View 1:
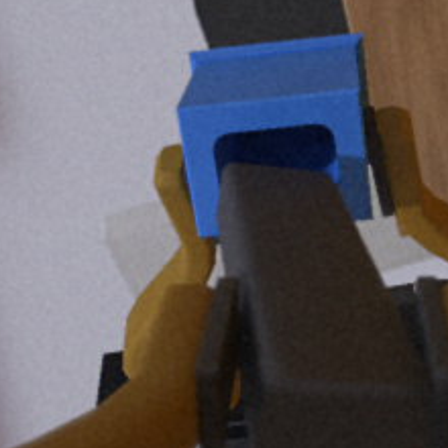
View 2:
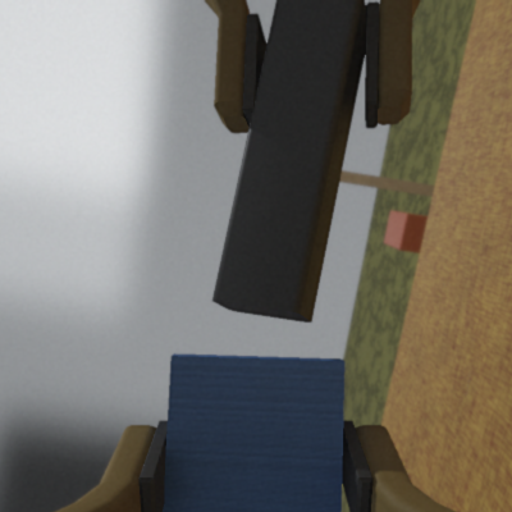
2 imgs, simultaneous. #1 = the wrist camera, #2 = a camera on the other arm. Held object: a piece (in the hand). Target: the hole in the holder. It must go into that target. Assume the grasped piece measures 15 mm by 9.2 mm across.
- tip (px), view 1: (275, 200)
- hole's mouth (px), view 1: (276, 166)
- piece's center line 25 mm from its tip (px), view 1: (301, 285)
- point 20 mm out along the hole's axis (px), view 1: (269, 225)
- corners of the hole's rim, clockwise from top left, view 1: (210, 134), (332, 121), (341, 197), (222, 209)
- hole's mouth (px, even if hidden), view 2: (261, 361)
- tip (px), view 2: (262, 311)
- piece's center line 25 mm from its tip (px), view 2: (292, 163)
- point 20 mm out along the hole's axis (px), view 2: (266, 240)
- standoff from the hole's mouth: 7.8 mm
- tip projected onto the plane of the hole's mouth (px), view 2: (260, 360)
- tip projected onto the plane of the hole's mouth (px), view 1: (277, 178)
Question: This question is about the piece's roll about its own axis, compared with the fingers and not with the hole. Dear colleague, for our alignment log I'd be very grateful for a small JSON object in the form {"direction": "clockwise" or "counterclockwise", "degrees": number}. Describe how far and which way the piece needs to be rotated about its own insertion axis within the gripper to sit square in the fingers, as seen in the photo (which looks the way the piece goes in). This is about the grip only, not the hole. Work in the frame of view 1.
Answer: {"direction": "counterclockwise", "degrees": 10}
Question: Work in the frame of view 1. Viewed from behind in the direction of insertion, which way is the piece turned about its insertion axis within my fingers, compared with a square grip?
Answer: Clockwise
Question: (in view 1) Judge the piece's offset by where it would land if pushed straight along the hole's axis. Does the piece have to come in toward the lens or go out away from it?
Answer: in
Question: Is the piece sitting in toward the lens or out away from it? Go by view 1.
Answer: out
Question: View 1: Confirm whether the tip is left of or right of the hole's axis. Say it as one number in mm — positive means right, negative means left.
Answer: 0.3
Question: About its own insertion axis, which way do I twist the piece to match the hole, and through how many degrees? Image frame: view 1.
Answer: Counterclockwise, through 16 degrees.
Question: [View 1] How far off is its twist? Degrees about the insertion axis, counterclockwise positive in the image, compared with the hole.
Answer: -16
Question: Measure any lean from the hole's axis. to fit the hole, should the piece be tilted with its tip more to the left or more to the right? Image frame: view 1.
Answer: right
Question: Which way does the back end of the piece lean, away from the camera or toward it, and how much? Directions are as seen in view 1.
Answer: Toward the camera, 2 degrees.
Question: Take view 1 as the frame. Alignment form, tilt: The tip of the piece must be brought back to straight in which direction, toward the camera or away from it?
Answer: The tip must be brought back 2° toward the camera.
